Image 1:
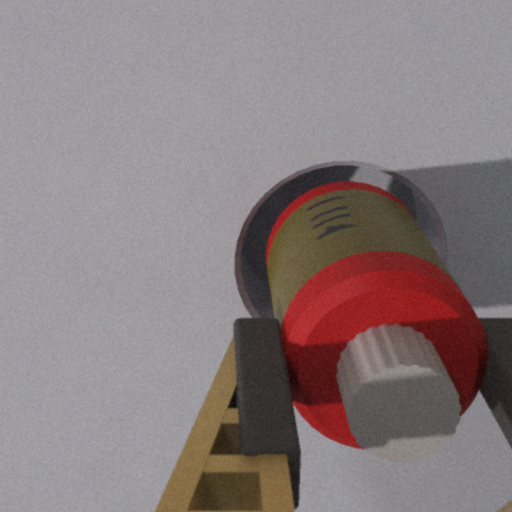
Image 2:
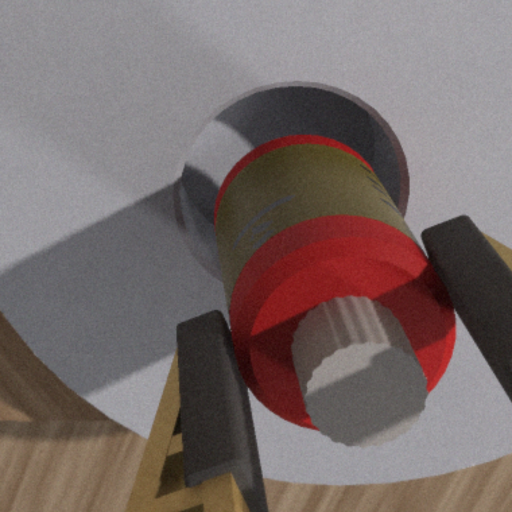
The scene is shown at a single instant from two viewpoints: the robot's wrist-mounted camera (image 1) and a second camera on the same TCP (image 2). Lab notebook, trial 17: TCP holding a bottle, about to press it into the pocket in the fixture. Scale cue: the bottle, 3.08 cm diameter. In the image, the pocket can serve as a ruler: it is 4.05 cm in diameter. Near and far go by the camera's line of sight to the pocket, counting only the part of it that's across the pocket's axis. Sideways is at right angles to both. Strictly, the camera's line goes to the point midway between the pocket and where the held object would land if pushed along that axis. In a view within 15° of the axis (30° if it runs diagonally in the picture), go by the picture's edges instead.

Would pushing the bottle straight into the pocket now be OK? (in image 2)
Yes. It's lined up and straight, so guide it straight in.
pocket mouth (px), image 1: x=341, y=263
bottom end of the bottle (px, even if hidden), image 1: x=342, y=251
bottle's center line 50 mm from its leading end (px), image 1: x=391, y=380
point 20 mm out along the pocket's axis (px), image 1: x=356, y=306
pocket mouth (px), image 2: x=291, y=195
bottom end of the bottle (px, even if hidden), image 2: x=297, y=211
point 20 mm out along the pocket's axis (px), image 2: x=308, y=241
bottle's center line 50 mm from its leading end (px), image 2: x=351, y=356
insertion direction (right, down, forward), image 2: [0.00, -0.33, 0.94]
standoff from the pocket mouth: 1.1 mm
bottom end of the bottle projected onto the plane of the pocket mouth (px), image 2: x=296, y=208
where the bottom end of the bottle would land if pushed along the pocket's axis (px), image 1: x=341, y=249

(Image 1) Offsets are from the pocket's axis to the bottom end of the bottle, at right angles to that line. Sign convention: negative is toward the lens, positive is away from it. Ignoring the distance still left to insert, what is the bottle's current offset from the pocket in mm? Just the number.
-2.7

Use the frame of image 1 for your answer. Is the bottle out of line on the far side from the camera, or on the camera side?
On the camera side, 2.7 mm.
